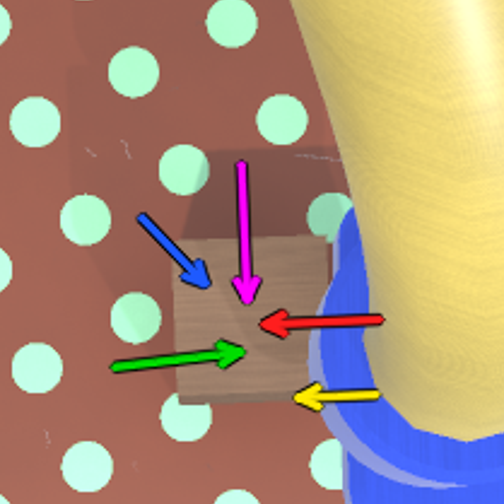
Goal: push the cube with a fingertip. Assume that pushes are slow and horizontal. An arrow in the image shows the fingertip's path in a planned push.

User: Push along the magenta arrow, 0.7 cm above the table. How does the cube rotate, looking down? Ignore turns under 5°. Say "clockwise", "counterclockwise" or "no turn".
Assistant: no turn

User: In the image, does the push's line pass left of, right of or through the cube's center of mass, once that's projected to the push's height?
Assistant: Through it

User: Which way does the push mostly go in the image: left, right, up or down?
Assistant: down

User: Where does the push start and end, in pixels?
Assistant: From [241, 164] to [247, 299]
